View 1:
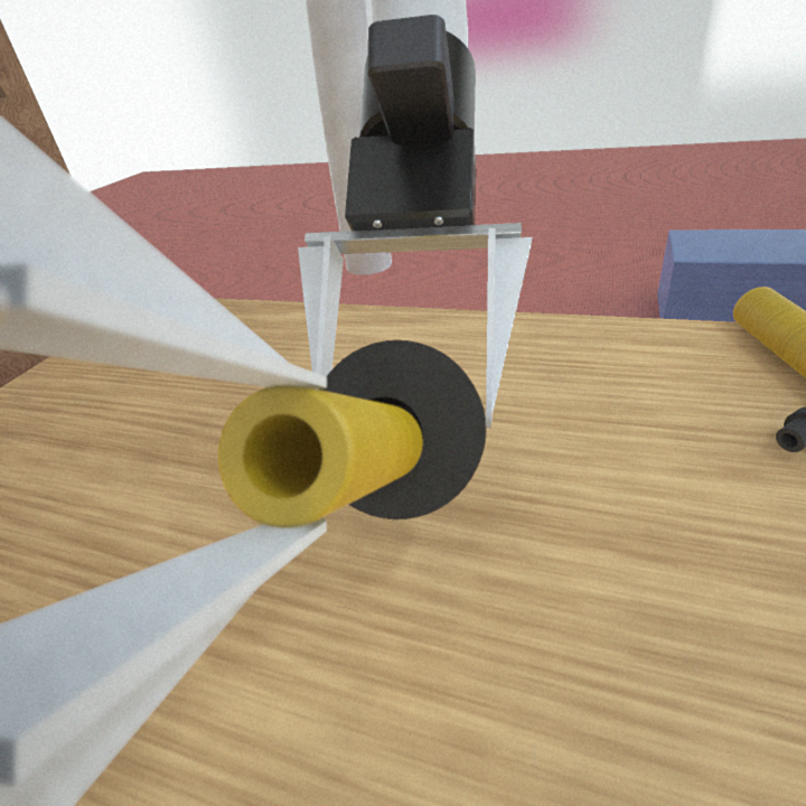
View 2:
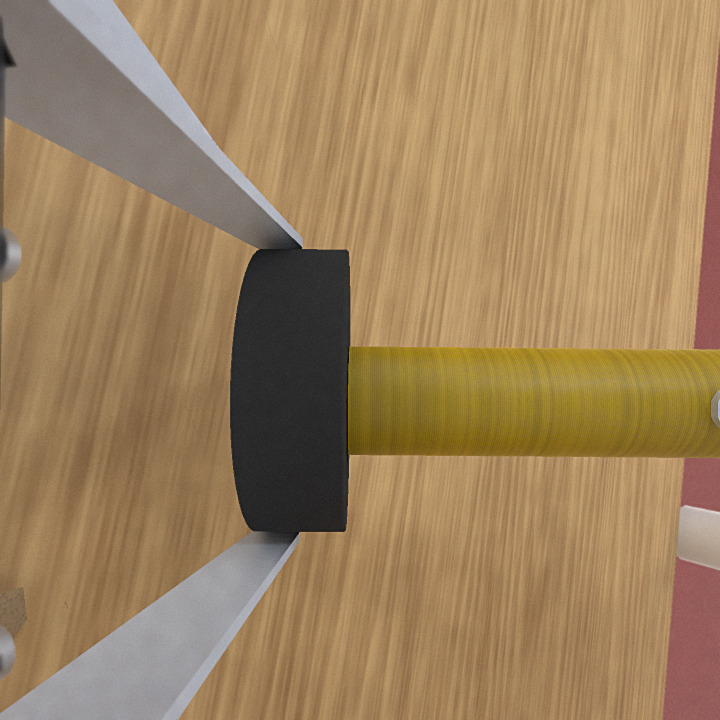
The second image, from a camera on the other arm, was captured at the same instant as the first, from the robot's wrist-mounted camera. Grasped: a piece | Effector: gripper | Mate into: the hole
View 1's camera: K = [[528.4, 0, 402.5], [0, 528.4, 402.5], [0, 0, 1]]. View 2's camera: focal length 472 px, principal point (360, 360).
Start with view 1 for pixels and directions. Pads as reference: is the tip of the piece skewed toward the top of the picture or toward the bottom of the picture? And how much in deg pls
0°
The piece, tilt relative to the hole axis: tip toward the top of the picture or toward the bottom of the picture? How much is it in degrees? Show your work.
Tip at (385, 442)
50 mm back along its center line: (359, 445)
If it were straight, that would be at (359, 446)
The difference has a component of 0.4 px toward the top of the picture
At about 2.55 px/mm, that's 0.4 / 2.55 = 0.2 mm
Its tail end leans asin(0.2 / 50) = 0° that way
Answer: 0°
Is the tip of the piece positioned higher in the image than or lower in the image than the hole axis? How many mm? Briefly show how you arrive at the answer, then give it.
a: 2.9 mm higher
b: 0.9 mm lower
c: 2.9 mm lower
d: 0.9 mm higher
Tip at (385, 442), hole at (383, 436)
Gap along the axis ≈ 0.4 mm
Pushed straight in, it lands at (385, 442)
Its miss has a component of 5.9 px toward the bottom of the picture
Scale that way ≈ 2.05 px/mm
Offset = 5.9 / 2.05 = 2.9 mm
Answer: c
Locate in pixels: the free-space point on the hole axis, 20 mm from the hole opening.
(374, 437)
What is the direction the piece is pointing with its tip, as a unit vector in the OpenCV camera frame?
[0.17, 0.05, 0.98]
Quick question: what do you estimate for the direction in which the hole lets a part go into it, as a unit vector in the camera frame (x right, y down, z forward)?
[0.17, 0.04, 0.98]
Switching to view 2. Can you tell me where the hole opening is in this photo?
(348, 404)
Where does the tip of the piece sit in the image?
(349, 400)
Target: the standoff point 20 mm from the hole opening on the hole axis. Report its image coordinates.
(408, 404)
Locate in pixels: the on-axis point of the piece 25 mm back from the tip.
(423, 400)
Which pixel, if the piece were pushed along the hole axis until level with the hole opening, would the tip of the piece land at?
(348, 400)
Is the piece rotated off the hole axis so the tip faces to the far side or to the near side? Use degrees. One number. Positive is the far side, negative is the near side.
0
